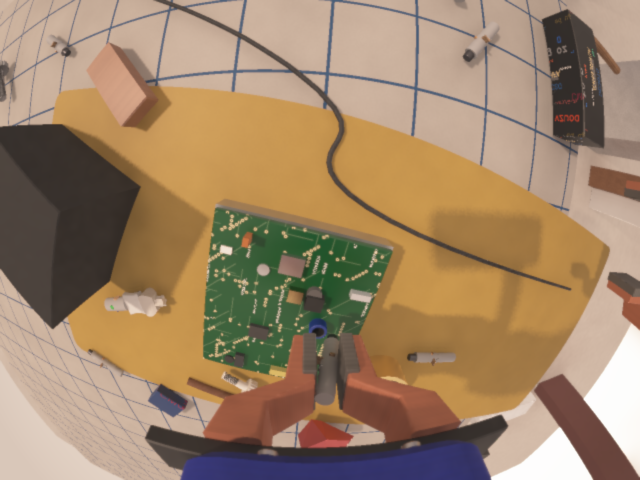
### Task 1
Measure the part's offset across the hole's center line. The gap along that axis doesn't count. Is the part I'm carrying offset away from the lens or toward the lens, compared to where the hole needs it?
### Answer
It's offset toward the lens.
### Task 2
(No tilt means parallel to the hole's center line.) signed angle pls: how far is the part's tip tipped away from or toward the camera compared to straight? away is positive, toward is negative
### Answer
+6°
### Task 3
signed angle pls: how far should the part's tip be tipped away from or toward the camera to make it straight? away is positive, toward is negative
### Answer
-6°
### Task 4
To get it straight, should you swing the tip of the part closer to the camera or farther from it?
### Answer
closer
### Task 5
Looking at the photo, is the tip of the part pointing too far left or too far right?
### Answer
It's pointing too far right.
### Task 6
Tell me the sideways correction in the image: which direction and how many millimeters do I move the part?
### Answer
Left, 6 mm
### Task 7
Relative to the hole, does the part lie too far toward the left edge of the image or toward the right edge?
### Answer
It lies too far toward the right edge.
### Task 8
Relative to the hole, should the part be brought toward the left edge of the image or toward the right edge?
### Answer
It should be brought toward the left edge.
